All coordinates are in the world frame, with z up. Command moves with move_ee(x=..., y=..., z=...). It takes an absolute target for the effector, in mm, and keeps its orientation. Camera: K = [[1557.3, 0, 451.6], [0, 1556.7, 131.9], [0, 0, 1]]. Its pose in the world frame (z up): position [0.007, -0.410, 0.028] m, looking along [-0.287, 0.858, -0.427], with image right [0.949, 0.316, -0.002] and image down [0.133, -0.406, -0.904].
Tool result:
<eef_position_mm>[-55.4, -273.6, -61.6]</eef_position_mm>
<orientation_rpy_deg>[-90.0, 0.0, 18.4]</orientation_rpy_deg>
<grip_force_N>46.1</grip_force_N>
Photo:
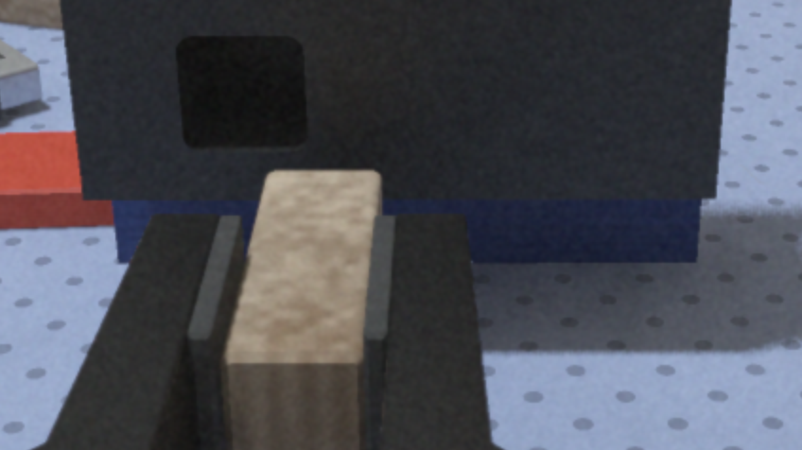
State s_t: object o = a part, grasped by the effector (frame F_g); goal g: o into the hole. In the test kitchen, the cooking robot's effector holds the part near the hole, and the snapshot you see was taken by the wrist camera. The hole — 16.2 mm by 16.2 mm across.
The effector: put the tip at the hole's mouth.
move_ee(x=-69.1, y=-267.1, z=-49.1)

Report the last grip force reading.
46.1 N
